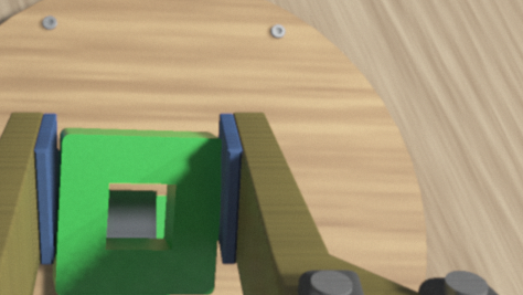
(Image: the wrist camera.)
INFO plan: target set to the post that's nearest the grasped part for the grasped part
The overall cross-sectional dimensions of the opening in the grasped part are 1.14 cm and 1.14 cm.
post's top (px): (128, 217)
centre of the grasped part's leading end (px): (133, 206)
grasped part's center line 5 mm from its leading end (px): (138, 213)
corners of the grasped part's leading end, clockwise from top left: (59, 126), (214, 131), (204, 281), (52, 281)
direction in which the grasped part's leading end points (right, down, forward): [-0.17, -0.12, 0.98]
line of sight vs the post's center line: 9 degrees

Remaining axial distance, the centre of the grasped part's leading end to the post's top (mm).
Can't tell exactly when looking along the axis: about 5 to 21 mm. A look from the side would help.
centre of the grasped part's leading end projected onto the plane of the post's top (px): (130, 213)

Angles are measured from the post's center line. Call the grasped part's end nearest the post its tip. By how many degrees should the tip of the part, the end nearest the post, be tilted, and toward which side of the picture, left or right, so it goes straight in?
6° to the right

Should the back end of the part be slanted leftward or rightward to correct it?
It should be slanted leftward.

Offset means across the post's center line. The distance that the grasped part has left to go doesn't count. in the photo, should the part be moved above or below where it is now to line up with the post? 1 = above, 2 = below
2

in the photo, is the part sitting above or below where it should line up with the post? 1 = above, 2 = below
1

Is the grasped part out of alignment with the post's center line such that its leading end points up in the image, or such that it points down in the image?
up
